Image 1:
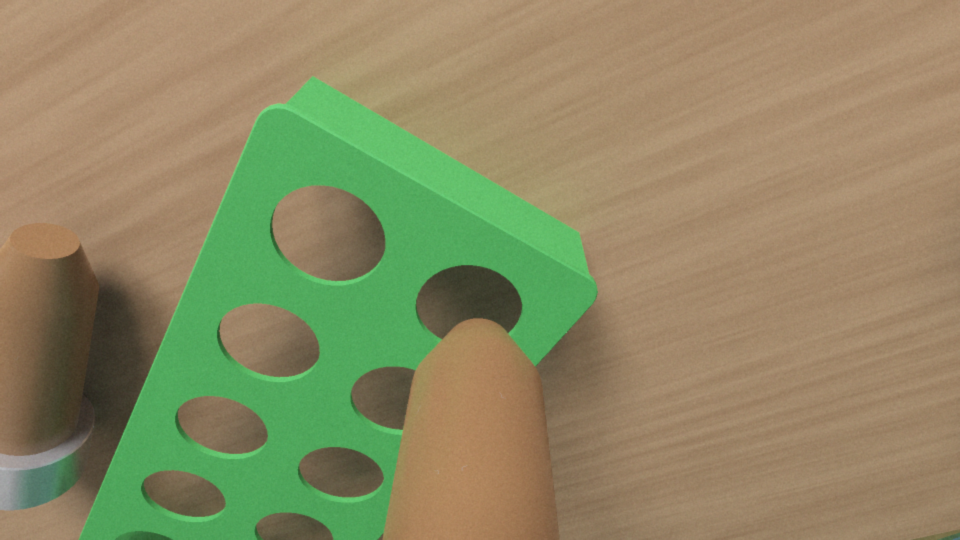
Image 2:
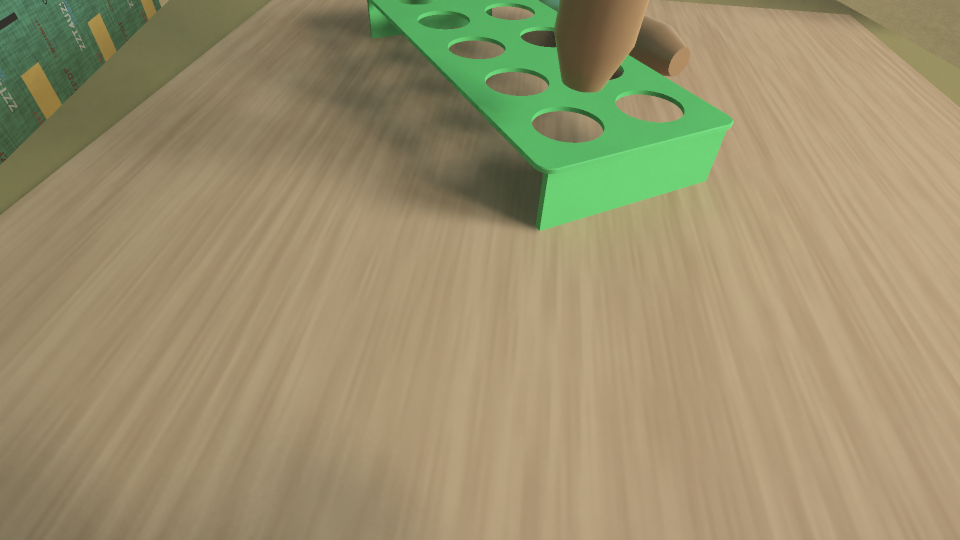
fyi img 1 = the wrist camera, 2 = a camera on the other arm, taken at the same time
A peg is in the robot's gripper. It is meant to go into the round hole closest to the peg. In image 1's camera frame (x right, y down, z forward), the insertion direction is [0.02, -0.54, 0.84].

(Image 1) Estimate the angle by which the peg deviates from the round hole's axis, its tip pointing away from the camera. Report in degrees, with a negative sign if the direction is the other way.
4.4
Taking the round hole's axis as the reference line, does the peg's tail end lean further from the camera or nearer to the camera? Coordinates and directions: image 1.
Nearer
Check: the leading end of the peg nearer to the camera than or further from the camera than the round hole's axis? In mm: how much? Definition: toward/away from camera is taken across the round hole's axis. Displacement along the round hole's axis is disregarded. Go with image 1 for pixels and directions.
Nearer, 4.0 mm
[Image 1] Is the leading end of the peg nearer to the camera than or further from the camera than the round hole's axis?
Nearer
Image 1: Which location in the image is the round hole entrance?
(468, 310)
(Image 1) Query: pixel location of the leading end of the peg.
(478, 345)
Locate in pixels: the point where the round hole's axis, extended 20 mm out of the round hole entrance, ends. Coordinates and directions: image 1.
(465, 361)
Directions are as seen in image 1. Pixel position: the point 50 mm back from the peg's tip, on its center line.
(471, 531)
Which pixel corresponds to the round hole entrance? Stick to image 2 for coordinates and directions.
(567, 123)
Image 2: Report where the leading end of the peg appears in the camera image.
(582, 82)
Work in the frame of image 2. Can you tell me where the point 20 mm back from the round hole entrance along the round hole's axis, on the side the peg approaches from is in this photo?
(576, 73)
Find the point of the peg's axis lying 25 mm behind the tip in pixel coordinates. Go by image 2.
(601, 8)
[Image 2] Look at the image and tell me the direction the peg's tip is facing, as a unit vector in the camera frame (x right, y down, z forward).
[-0.10, 0.68, 0.73]
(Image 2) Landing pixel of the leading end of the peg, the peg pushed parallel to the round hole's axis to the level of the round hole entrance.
(573, 129)
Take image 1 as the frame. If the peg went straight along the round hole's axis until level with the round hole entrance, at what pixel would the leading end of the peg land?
(480, 298)
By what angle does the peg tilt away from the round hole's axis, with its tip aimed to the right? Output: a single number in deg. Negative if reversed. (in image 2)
-4.1
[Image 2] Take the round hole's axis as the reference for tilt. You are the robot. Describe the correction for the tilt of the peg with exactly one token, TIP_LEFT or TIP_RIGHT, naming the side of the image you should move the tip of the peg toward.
TIP_RIGHT
